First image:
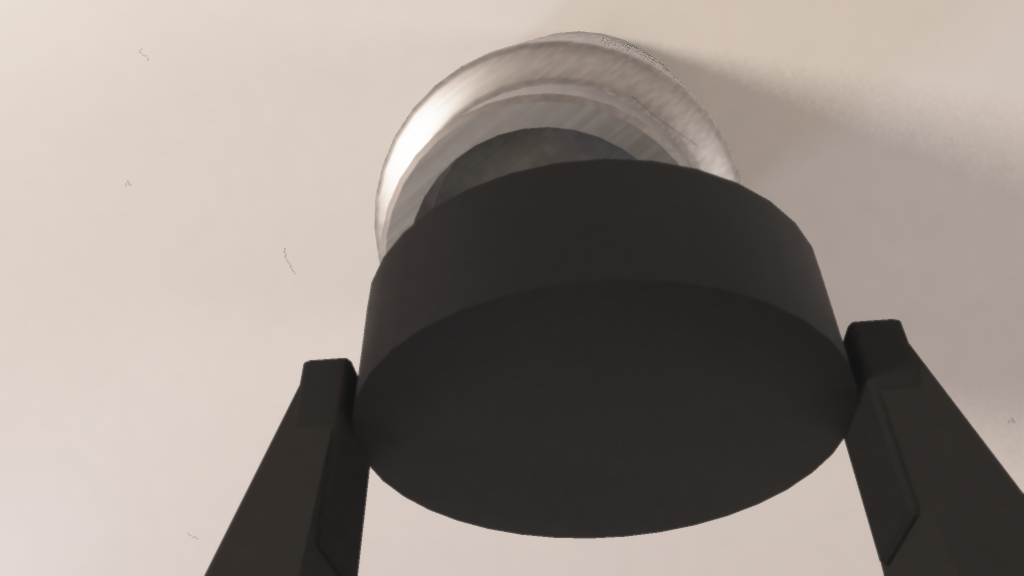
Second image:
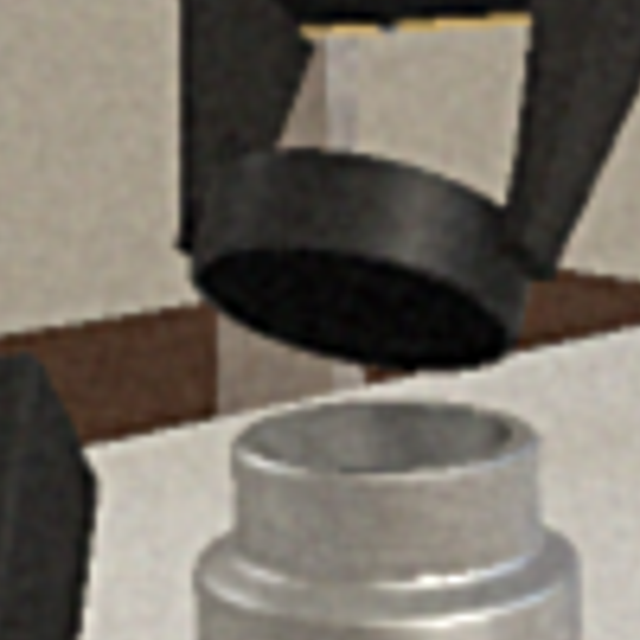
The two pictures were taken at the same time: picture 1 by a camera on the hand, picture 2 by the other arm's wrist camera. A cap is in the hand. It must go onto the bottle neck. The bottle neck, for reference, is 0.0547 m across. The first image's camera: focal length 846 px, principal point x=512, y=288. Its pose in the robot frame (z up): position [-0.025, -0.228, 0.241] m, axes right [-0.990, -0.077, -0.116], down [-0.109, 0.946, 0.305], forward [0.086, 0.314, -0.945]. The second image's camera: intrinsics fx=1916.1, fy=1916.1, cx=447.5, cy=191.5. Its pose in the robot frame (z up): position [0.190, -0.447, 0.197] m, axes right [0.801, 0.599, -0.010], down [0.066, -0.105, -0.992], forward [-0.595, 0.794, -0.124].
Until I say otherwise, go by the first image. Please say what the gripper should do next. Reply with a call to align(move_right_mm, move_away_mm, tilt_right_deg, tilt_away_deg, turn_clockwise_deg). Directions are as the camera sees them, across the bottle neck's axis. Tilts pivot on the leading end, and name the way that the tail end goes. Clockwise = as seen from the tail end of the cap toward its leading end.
align(-7.9, -0.4, -10, -32, 0)
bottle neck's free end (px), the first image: x=546, y=268
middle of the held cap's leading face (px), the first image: x=591, y=324
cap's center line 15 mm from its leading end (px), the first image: x=599, y=420
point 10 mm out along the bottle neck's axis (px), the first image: x=540, y=288
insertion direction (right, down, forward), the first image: [0.12, -0.30, 0.95]
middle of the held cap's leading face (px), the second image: x=353, y=312
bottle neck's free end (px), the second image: x=386, y=433
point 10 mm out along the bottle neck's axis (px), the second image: x=385, y=378
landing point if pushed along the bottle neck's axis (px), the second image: x=355, y=426
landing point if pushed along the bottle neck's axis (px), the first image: x=594, y=279
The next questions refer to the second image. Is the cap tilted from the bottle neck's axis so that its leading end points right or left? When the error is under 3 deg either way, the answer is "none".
left
